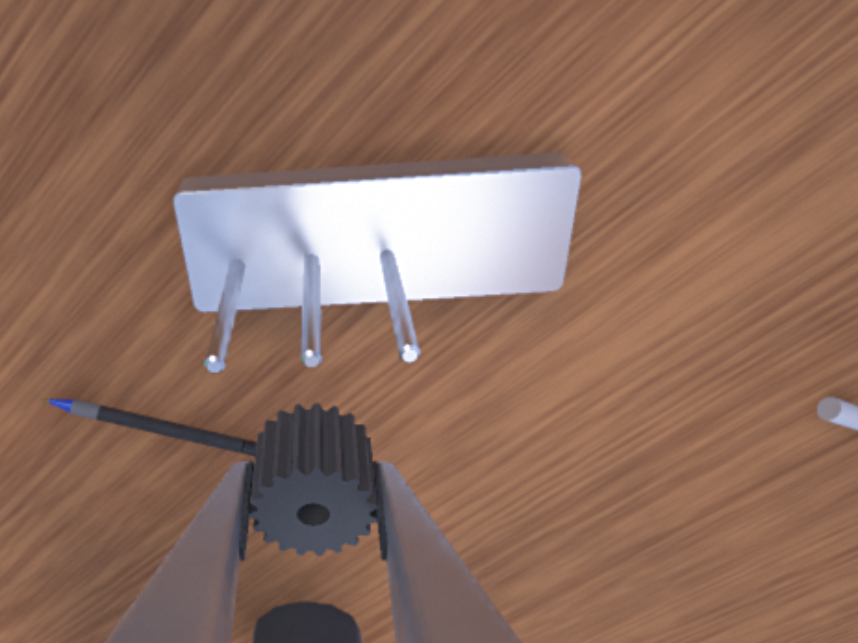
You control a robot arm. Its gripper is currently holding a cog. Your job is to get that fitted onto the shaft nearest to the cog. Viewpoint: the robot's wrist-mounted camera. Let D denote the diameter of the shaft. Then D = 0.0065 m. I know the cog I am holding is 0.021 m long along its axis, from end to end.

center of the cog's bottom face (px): [313, 447]
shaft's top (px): [311, 361]
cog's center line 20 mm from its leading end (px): [313, 512]
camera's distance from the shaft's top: 18.9 cm
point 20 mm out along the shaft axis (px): [311, 403]
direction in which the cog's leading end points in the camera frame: [0.00, -0.55, 0.84]
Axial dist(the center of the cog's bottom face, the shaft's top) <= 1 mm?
no
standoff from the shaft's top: 4.29 cm
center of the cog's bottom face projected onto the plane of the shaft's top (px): [313, 348]
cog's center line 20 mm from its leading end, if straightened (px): [313, 511]
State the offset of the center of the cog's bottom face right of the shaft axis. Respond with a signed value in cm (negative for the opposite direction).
0.06
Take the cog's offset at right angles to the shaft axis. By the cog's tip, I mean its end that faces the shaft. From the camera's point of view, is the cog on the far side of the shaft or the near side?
The near side
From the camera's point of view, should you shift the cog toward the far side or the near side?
The far side
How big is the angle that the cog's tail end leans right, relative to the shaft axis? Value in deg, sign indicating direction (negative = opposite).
-0.2
